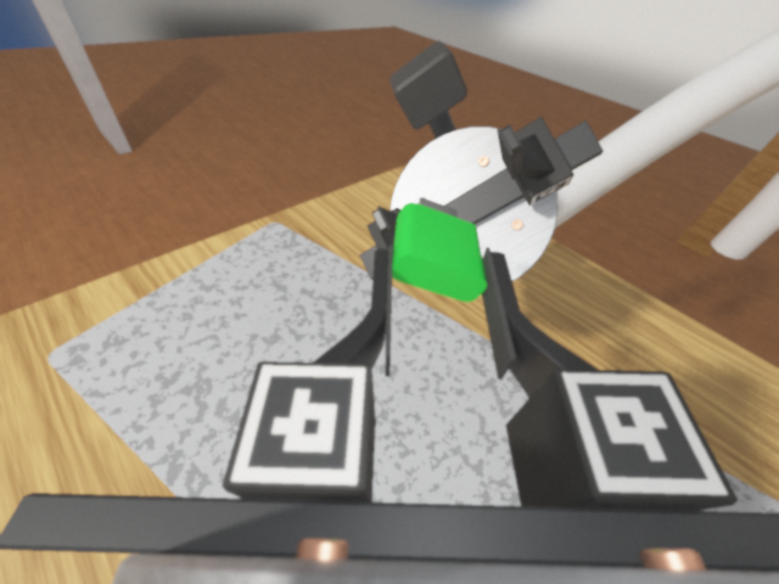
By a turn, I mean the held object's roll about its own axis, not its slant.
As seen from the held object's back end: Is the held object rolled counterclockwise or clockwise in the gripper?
clockwise

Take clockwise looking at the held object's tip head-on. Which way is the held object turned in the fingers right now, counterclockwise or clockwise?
counterclockwise

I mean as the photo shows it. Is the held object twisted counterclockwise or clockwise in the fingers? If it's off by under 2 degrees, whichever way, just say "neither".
clockwise

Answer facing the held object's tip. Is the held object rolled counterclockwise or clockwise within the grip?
counterclockwise
